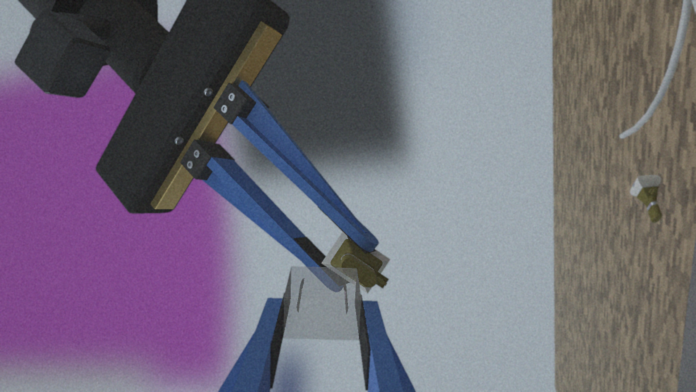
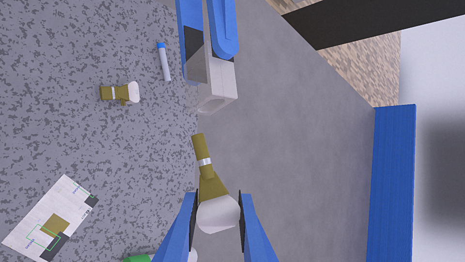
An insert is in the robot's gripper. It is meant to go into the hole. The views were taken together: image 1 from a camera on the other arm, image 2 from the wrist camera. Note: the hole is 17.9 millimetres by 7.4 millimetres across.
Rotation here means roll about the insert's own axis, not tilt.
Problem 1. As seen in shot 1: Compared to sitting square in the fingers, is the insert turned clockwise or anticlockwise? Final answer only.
anticlockwise
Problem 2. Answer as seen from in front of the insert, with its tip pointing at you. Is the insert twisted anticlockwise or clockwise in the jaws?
anticlockwise
